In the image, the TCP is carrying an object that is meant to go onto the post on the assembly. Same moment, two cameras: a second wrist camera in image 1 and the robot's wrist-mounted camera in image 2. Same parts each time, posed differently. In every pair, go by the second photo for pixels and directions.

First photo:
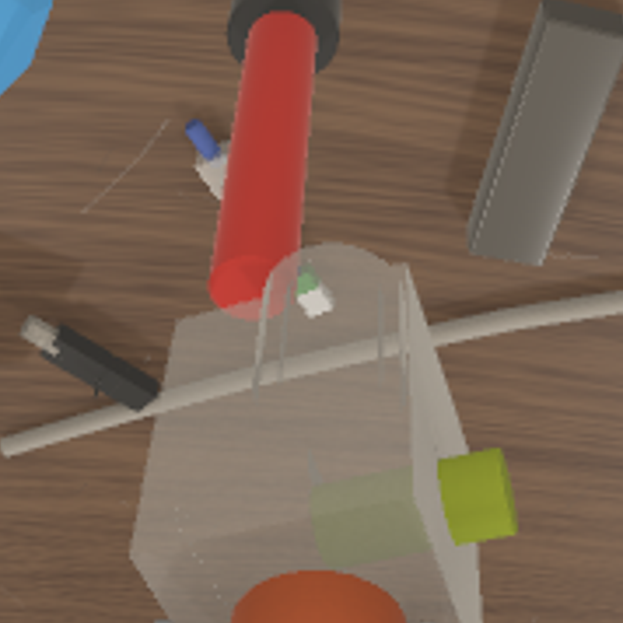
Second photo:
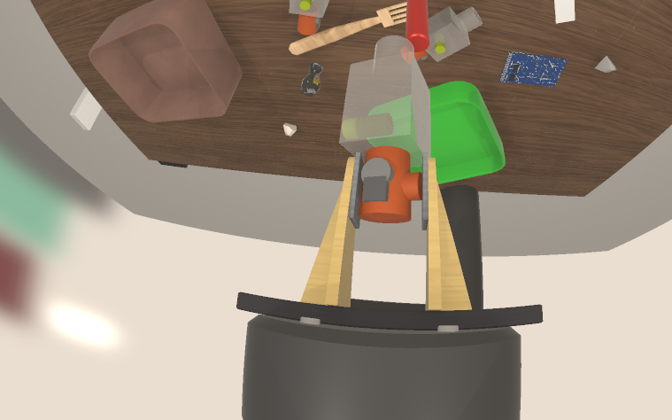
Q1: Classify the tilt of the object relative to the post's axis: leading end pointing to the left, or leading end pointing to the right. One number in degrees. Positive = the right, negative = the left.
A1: 0
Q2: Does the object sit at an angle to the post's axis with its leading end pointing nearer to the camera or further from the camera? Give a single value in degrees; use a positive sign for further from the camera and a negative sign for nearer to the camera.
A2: -8
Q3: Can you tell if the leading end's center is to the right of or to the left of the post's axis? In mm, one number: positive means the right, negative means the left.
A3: -10
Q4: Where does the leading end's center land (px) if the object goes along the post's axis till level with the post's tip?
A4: [394, 45]

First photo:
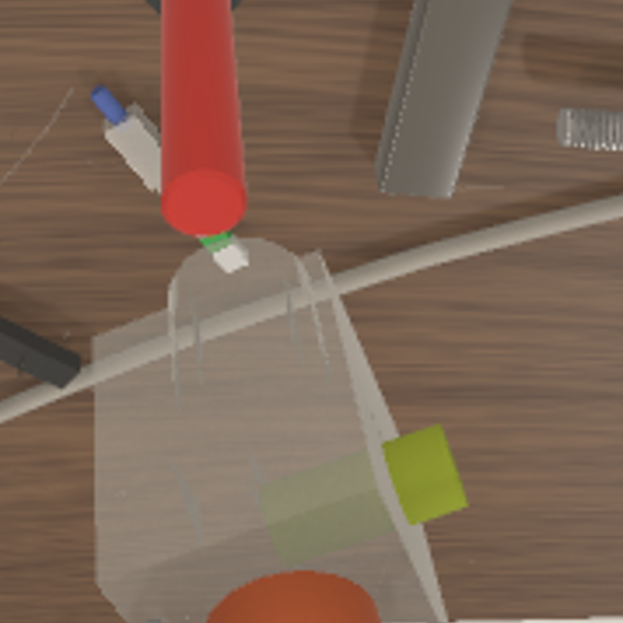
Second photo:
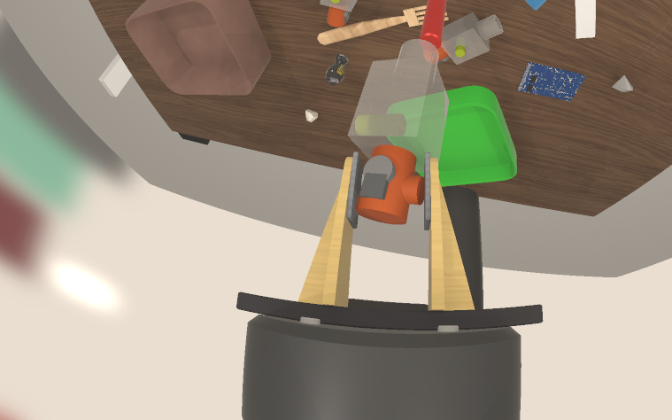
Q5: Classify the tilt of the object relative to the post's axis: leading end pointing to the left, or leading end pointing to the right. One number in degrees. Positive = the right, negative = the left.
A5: 2
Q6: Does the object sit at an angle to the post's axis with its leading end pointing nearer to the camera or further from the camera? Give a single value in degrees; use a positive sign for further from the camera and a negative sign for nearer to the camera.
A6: -7
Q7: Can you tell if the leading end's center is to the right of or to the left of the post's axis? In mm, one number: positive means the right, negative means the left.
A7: -4
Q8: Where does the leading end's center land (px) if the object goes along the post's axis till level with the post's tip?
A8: [423, 36]

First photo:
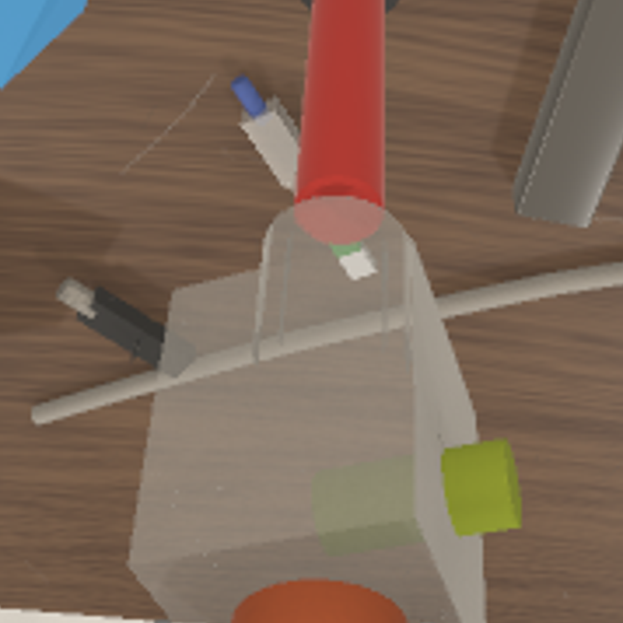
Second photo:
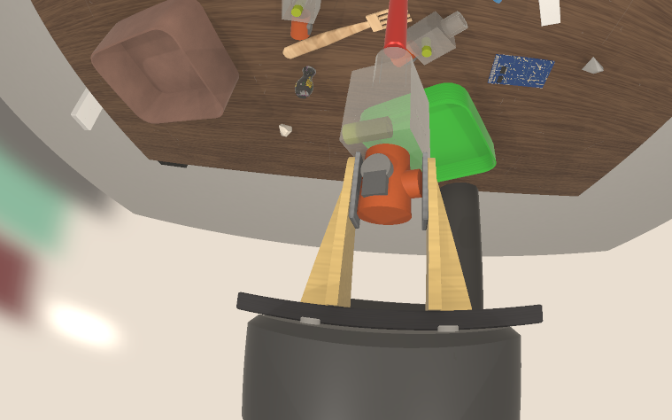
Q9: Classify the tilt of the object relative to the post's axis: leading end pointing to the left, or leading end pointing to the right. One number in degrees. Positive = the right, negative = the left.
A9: 0
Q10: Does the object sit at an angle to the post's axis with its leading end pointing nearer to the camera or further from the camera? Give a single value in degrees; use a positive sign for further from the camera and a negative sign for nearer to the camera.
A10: 0
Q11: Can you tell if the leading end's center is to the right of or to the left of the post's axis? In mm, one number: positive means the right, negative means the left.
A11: 0
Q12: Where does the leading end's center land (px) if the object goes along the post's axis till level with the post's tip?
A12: [394, 51]

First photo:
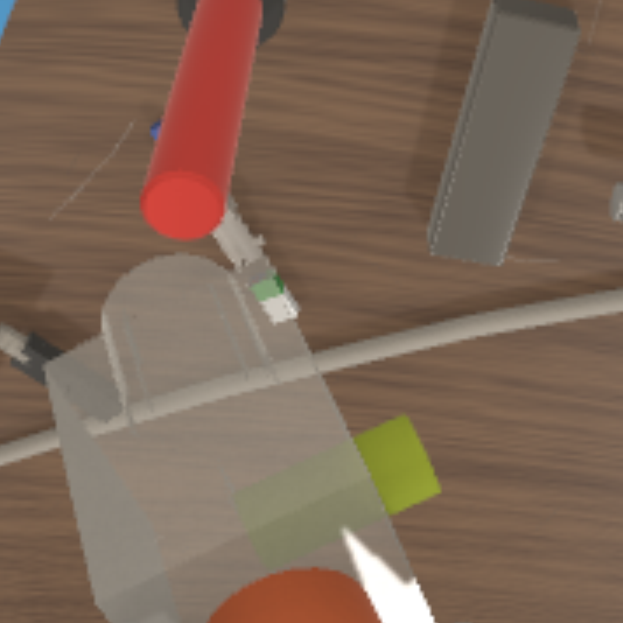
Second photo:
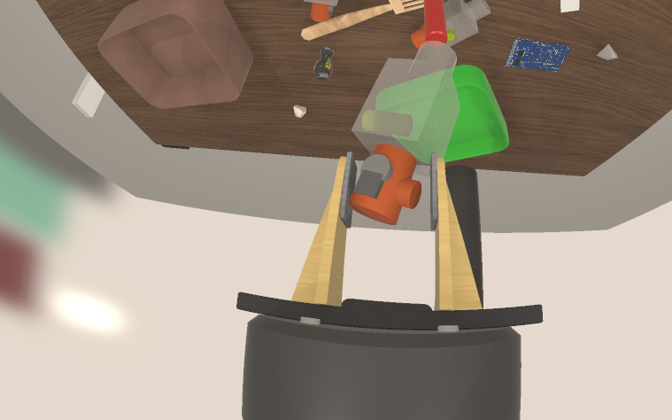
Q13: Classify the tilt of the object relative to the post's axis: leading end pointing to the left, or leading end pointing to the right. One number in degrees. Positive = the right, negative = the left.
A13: 19
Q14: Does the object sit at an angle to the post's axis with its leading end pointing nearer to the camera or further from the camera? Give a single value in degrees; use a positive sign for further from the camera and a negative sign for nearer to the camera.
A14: -1
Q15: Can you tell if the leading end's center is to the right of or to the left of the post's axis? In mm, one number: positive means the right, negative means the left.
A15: 0
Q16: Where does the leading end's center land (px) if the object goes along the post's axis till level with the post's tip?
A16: [436, 32]

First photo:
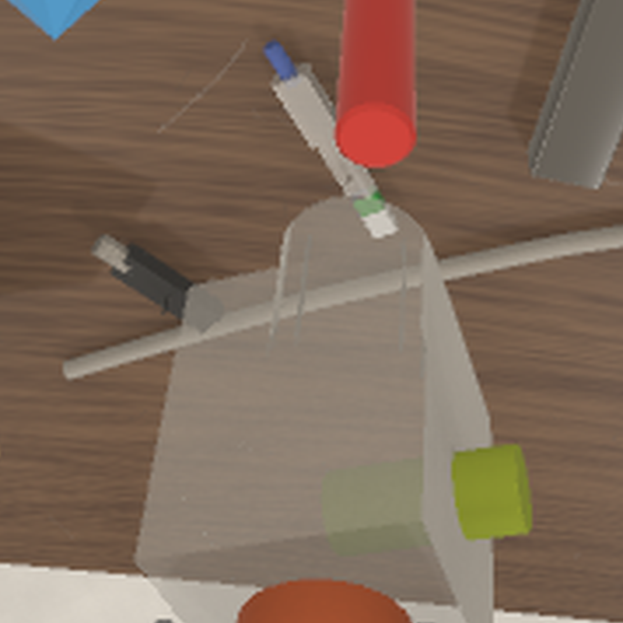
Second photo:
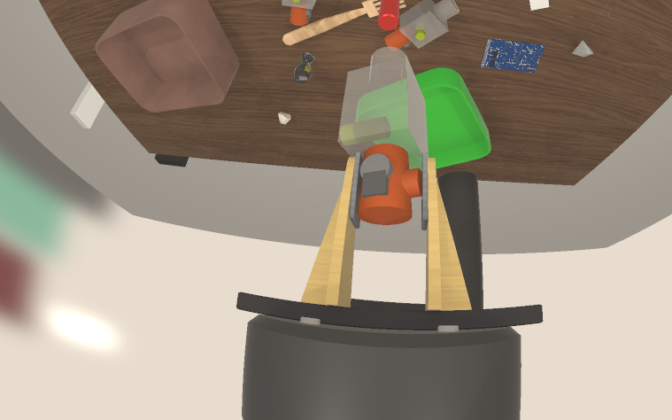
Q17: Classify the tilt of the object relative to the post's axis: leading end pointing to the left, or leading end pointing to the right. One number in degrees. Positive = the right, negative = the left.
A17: -1
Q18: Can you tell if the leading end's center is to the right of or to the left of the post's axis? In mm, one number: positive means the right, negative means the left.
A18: 2
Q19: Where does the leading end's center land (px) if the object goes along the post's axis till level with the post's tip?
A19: [391, 27]

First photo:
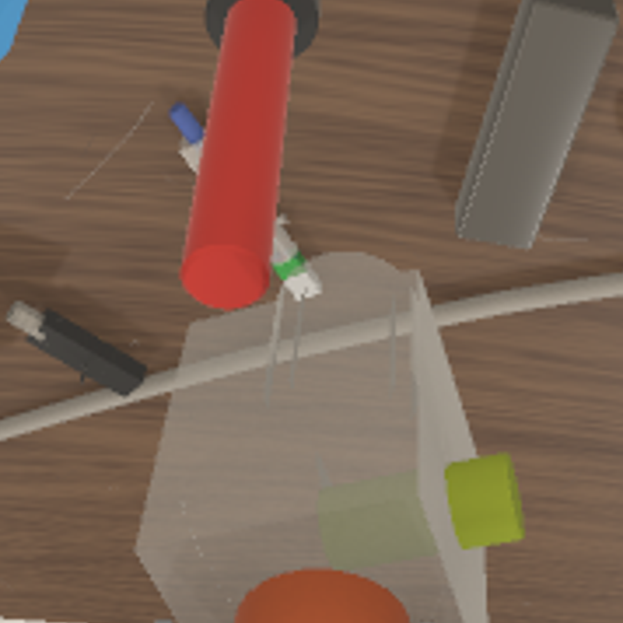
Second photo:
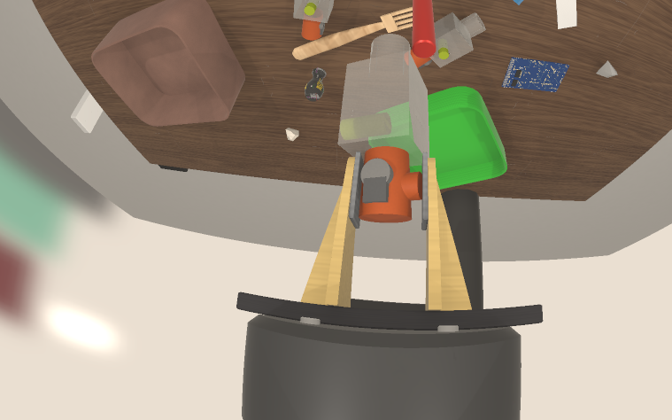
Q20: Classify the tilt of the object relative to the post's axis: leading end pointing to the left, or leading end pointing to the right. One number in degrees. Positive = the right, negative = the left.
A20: -1
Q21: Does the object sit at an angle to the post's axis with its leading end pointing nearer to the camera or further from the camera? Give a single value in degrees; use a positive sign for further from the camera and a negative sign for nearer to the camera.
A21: -10
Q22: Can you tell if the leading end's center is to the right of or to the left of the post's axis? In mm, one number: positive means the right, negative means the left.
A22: -15
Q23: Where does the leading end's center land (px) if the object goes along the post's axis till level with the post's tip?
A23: [390, 44]
